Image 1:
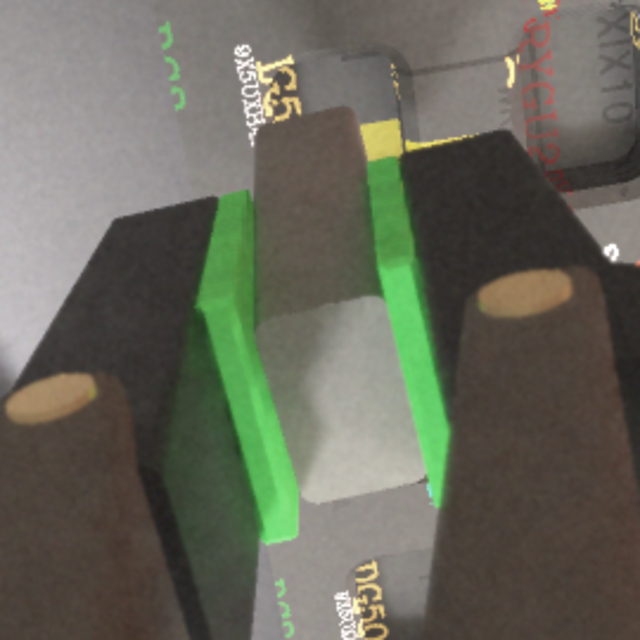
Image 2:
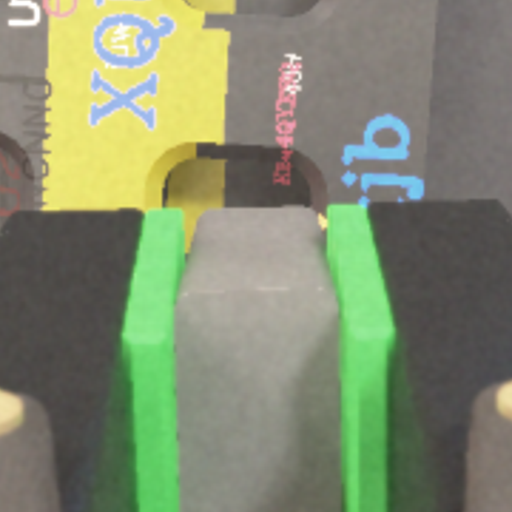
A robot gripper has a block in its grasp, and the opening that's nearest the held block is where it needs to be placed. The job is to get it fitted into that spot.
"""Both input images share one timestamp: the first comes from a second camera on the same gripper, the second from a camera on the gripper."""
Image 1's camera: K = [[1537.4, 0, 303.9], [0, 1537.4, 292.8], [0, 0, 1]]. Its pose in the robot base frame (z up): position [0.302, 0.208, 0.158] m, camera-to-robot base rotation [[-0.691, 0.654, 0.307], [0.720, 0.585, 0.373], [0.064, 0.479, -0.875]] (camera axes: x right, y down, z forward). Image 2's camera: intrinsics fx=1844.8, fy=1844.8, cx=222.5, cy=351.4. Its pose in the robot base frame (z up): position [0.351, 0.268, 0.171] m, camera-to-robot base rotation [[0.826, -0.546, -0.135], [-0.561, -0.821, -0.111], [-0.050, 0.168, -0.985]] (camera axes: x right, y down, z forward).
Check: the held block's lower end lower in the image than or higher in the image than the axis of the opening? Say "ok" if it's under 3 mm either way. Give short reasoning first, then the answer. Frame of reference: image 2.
Tip at (259,308), opening at (231,273)
Gap along the axis ≈ 10.7 mm
Pushed straight in, it lands at (264,288)
Its miss has a component of 15.5 px toward the bottom of the picture
Scale that way ≈ 12.46 px/mm
Offset = 15.5 / 12.46 = 1.2 mm
So: ok
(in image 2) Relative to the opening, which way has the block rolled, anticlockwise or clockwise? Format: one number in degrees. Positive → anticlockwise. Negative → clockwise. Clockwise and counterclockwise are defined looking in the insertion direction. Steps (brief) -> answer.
Across its tip, its midline runs from (198,309) to (321,306)
Matched to the opening, that would run from (198,304) to (321,311)
So it's rolled about 5° anticlockwise
So: 5
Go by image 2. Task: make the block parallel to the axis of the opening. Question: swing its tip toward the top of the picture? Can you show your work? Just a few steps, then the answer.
Tip at (259,308)
30 mm back along its center line: (258,401)
If it were straight, that would be at (244,383)
The difference has a component of 17.9 px toward the bottom of the picture
At about 16.95 px/mm, that's 17.9 / 16.95 = 1.1 mm
Its back end leans asin(1.1 / 30) = 2° that way, so its tip points toward the top of the picture
So: no
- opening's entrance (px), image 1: (343,150)
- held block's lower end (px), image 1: (322,193)
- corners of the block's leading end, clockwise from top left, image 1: (250,127), (354,102), (391,256), (292,279)
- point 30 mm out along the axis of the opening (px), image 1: (377,306)
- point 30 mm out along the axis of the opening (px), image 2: (209,332)
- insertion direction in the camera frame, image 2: [0.05, -0.17, 0.98]
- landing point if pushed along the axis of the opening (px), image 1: (313,144)
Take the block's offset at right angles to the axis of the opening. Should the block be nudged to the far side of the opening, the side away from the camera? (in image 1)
Yes
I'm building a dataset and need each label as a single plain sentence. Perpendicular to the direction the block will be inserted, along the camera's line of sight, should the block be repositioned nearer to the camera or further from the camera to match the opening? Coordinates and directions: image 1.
It should be repositioned further from the camera.
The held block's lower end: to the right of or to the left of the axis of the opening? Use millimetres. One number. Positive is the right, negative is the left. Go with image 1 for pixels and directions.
-2.6
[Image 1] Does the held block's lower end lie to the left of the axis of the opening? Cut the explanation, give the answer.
yes
